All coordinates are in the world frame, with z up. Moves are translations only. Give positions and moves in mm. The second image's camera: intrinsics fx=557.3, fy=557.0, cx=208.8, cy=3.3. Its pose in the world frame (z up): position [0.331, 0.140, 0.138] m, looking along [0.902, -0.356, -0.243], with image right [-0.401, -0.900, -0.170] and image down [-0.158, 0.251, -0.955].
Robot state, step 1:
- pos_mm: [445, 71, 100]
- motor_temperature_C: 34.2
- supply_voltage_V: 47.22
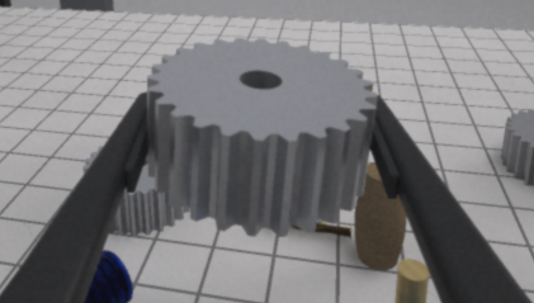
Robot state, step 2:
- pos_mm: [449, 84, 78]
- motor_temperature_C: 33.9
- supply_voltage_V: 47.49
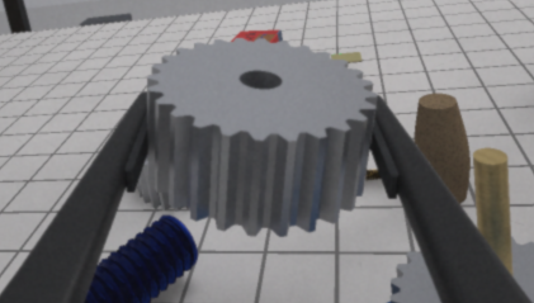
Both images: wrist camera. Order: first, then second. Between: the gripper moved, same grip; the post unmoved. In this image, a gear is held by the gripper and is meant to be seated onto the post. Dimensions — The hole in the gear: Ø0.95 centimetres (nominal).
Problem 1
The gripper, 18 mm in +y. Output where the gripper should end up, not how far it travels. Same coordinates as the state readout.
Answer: [449, 102, 78]

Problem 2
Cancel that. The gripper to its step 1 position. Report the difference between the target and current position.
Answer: [-4, -13, 22]
